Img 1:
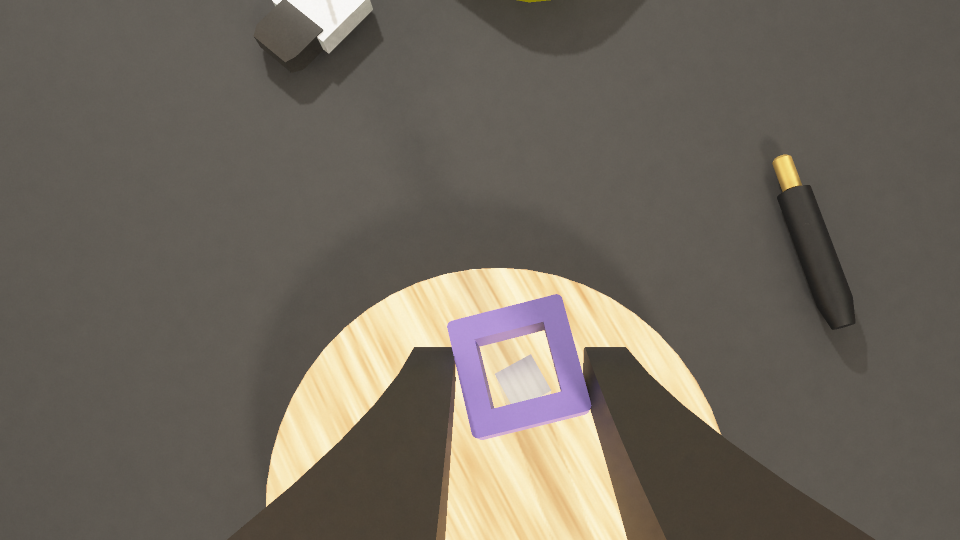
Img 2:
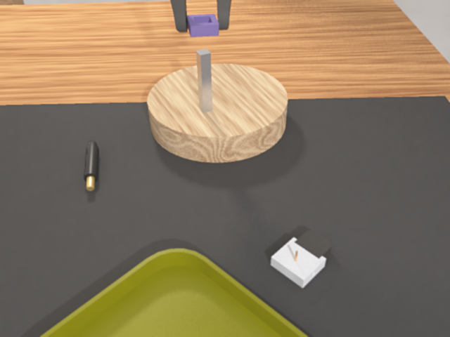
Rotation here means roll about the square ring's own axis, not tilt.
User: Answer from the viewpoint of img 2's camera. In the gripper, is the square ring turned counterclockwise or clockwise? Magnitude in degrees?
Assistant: Counterclockwise, 13 degrees
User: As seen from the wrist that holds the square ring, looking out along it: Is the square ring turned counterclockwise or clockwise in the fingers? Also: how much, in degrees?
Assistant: Counterclockwise, 13 degrees
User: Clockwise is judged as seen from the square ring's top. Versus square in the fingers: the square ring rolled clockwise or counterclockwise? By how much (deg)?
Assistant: Counterclockwise, 13 degrees
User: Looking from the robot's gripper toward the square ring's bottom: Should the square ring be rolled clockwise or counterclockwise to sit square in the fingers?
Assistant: Clockwise
